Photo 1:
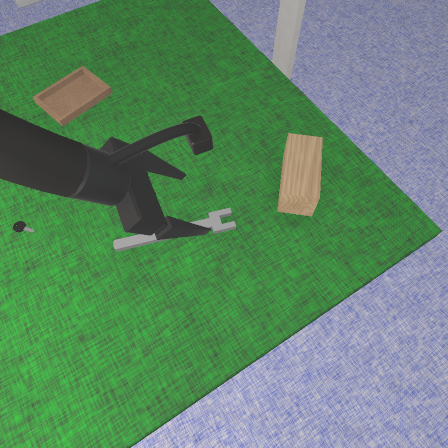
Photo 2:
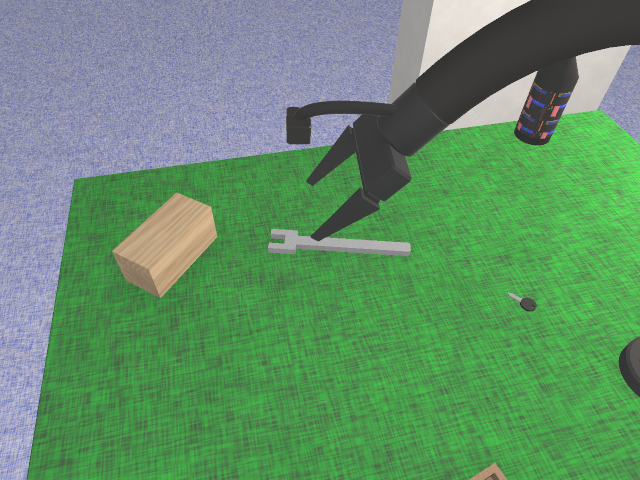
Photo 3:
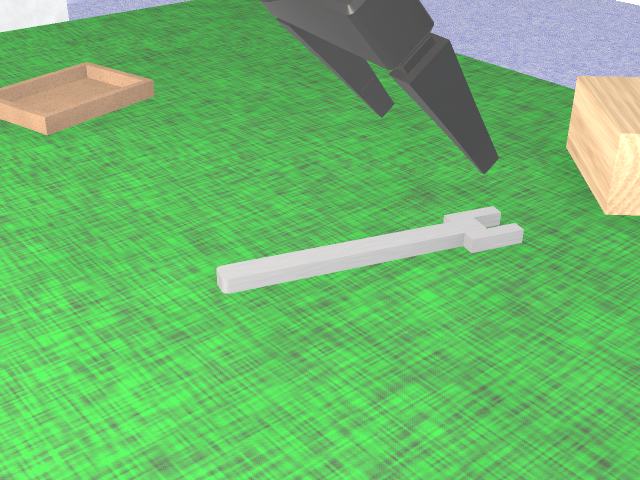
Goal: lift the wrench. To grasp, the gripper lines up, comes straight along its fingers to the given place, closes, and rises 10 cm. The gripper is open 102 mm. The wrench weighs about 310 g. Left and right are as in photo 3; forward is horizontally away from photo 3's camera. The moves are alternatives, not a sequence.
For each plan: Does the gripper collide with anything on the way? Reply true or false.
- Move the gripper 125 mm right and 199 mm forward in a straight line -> false
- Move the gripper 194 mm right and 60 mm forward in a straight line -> false
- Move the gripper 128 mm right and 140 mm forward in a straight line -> false
